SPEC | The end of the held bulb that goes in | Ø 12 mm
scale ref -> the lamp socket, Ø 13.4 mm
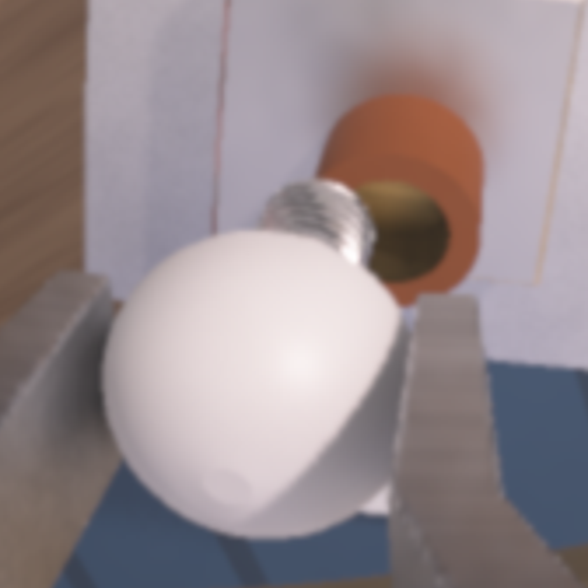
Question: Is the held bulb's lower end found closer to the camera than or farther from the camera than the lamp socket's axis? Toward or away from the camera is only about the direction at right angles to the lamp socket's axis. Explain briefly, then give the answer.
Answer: Leading end at [318, 225], lamp socket at [390, 233]
Gap along the axis ≈ 7.6 mm
Pushed straight in, it lands at [328, 192]
Its miss has a component of 24.9 px closer to the camera
Scale that way ≈ 7.69 px/mm
Offset = 24.9 / 7.69 = 3.2 mm
Answer: Closer
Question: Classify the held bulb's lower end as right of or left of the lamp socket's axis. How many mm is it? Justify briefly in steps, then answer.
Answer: Leading end at [318, 225], lamp socket at [390, 233]
Gap along the axis ≈ 7.6 mm
Pushed straight in, it lands at [328, 192]
Its miss has a component of 69.9 px left
Scale that way ≈ 9.08 px/mm
Offset = 69.9 / 9.08 = 7.7 mm
Answer: 7.7 mm left
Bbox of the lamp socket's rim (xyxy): [330, 181, 450, 283]
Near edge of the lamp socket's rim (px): [403, 183]
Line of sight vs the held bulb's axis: 33°
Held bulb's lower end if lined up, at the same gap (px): [383, 268]
